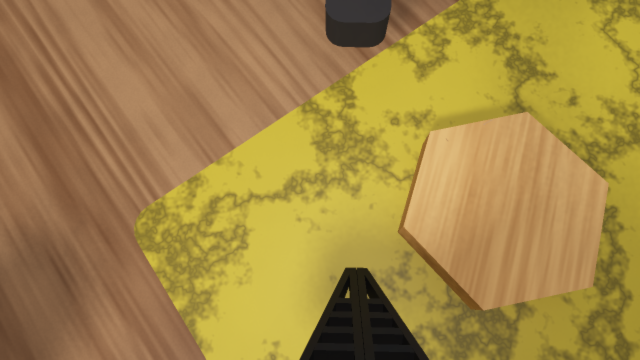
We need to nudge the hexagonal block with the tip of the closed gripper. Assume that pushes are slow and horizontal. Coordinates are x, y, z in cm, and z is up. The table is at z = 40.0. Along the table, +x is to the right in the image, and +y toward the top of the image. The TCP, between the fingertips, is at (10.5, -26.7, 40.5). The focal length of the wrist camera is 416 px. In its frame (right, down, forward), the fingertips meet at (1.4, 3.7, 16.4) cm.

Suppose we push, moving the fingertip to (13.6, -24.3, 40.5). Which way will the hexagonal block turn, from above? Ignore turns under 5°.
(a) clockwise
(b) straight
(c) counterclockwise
a

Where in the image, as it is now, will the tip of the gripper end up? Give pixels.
(430, 211)

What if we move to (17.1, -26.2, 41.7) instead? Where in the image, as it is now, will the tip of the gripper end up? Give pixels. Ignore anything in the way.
(536, 256)

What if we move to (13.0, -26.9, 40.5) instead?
(419, 277)
